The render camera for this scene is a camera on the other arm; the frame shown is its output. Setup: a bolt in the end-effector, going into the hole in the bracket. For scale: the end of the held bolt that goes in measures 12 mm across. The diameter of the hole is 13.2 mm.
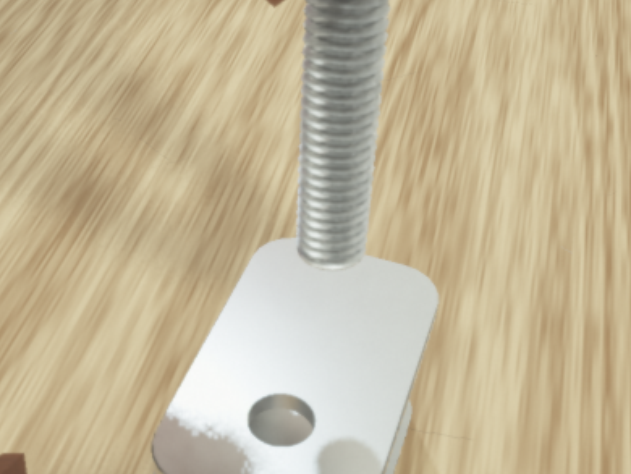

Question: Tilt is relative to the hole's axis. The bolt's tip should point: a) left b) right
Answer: a
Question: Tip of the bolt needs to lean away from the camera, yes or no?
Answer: Yes
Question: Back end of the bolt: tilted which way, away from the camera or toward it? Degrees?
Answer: Away from the camera, 4°
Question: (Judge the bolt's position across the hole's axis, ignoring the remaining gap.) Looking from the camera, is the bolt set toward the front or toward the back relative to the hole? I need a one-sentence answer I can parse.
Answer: It is set toward the back.
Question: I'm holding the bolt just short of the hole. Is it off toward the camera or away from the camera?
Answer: It's off away from the camera.
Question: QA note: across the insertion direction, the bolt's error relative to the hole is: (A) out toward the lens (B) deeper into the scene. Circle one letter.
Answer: B
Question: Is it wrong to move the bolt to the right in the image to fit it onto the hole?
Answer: Yes
